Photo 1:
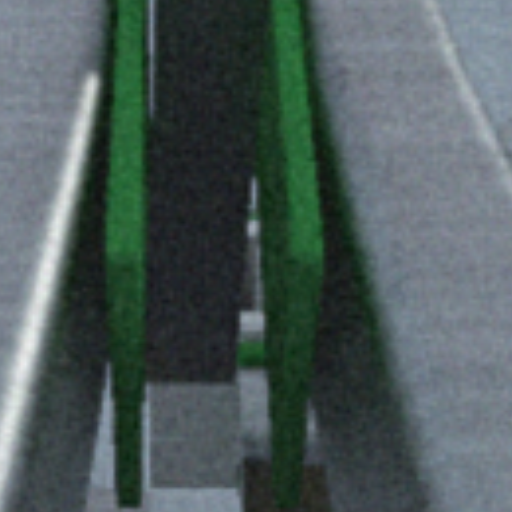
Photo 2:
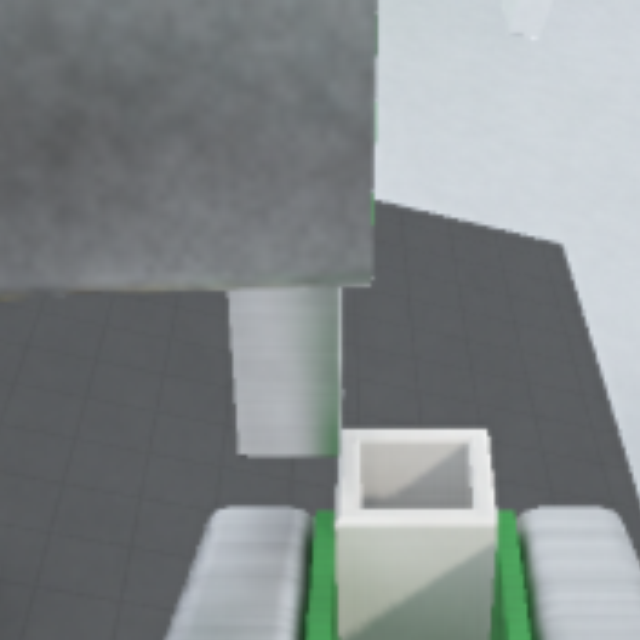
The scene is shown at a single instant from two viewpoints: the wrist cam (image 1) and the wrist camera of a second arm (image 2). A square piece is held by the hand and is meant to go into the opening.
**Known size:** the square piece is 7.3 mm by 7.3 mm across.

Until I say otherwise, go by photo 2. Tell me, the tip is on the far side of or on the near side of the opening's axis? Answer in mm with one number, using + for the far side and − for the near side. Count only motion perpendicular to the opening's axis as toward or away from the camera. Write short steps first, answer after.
Photo 2: tip at x=292, y=431, opening at x=415, y=471
Photo 1: tip at x=188, y=348, opening at x=213, y=270
Let g be the gap along the axis, d the offset away from photo 2's camera, and s the offset to the right in photo 2
s ≈ -9.1 mm
In photo 2 it looks 2.9 mm out along the axis: 0.8 g + 0.61 d + 0.04 s = 2.9
In photo 1 it looks -1.9 mm across the axis (right is positive): -1.0 d - 0.08 s = -1.9
Solving: g = 2.1 mm, d = 2.6 mm
Final answer: 2.6
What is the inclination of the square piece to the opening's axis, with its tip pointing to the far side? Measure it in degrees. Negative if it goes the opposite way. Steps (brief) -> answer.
If it were straight, the square piece would be seen about 55° from end-on
It's seen about 53° from end-on
Its tail end leans 55 - 53 = 2° to the near side, so its tip points to the far side
Final answer: 2
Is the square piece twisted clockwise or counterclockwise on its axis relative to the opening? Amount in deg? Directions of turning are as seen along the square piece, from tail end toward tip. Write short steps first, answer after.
Across its tip, its midline runs from x=250, y=430 to x=334, y=431
Matched to the opening, that would run from x=250, y=430 to x=334, y=431
So it's rolled about 0°
Final answer: 0°
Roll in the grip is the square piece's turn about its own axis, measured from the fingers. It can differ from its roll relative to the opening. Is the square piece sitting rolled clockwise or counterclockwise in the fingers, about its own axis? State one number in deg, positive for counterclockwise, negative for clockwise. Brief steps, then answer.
Across its tip, its midline runs from x=250, y=430 to x=334, y=431
Square in the fingers, that would run from x=250, y=430 to x=334, y=431
So it's rolled about 0°
Final answer: 0
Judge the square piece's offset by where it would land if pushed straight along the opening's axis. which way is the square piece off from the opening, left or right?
left
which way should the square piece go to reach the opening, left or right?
right
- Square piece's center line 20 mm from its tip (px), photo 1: x=198, y=186
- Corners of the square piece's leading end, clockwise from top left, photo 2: x=254, y=405, x=335, y=407, x=333, y=457, x=247, y=456
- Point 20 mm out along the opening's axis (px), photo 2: x=418, y=225
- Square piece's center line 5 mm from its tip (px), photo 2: x=290, y=376
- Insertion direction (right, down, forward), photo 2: [0.00, 0.78, 0.63]
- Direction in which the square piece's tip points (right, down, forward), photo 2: [-0.02, 0.76, 0.65]
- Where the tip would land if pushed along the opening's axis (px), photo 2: x=293, y=453
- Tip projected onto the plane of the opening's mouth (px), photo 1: x=188, y=363
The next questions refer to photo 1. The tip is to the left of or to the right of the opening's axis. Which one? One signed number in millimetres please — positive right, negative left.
-2.0
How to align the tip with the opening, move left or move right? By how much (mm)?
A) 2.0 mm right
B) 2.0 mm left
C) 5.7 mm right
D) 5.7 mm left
A
